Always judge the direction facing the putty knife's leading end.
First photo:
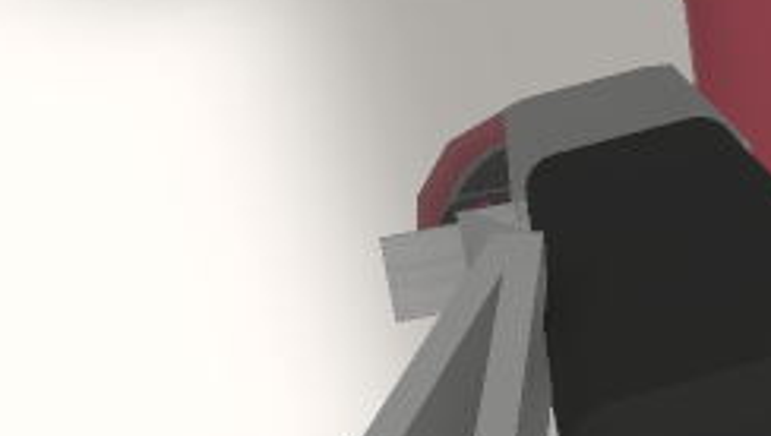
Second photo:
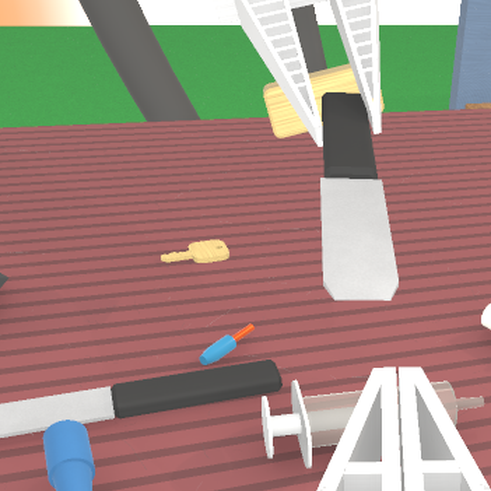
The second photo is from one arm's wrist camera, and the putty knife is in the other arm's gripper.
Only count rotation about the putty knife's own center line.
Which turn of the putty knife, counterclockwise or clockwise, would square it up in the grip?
counterclockwise
